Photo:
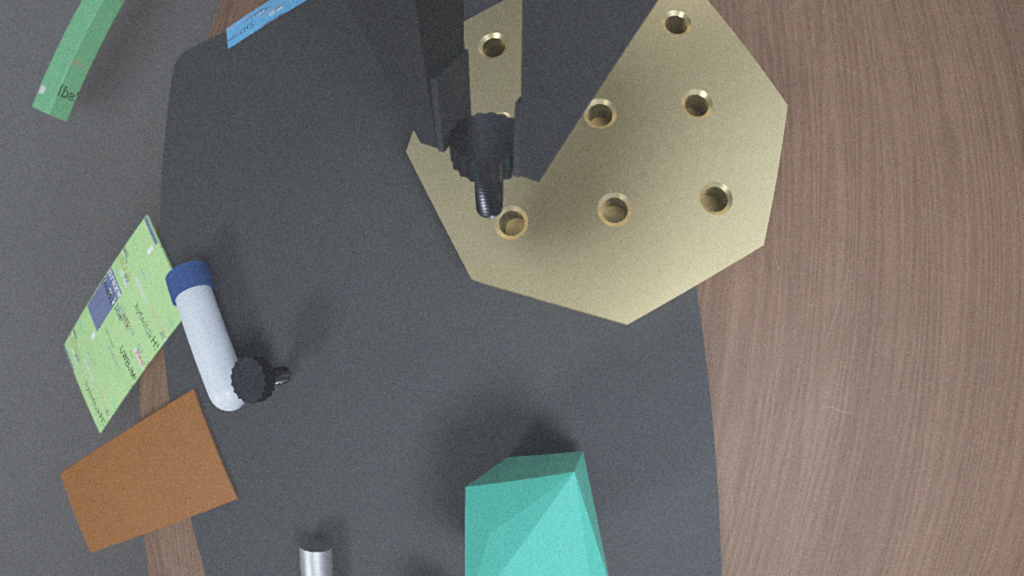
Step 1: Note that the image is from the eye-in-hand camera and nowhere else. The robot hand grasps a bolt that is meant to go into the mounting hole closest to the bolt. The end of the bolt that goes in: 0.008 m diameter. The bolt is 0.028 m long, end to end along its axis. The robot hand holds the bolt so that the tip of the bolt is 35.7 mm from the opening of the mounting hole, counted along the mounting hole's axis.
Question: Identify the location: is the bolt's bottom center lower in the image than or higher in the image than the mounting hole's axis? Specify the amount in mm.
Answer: lower, 3.2 mm

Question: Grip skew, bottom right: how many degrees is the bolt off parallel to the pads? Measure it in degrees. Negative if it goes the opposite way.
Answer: 0

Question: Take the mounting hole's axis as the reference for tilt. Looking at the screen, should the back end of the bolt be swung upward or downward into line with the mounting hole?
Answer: downward

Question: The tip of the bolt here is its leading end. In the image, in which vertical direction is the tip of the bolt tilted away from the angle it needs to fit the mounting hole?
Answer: Down

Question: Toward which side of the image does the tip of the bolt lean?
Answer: Left
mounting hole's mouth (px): (511, 222)
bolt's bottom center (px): (489, 208)
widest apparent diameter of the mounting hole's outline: 26 px
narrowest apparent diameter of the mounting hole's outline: 25 px
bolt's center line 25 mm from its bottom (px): (487, 143)
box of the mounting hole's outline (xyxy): [498, 209, 523, 235]
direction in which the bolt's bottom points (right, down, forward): [-0.03, 0.52, 0.85]
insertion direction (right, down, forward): [0.15, 0.08, 0.99]
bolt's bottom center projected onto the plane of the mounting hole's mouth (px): (510, 231)
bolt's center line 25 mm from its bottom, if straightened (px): (467, 184)
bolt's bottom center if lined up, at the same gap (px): (490, 197)
